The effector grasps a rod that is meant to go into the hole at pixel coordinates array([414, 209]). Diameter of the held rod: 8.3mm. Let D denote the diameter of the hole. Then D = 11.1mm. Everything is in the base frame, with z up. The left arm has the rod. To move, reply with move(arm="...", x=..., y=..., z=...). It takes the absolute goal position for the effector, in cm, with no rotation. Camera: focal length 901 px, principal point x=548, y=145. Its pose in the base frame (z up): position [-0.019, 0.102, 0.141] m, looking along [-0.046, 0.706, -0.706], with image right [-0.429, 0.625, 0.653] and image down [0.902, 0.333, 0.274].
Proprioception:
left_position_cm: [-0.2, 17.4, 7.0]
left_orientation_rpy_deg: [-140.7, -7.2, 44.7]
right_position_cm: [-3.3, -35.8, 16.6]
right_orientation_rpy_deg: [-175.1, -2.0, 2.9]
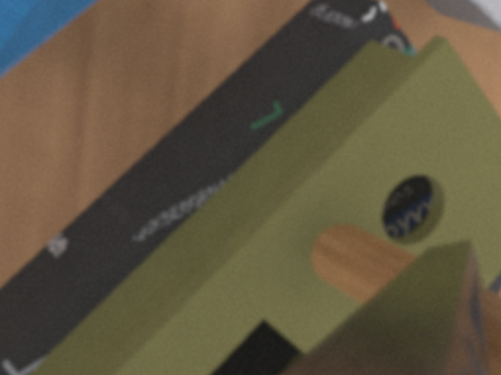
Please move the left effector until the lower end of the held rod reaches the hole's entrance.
move(arm="left", x=-1.1, y=18.5, z=6.7)
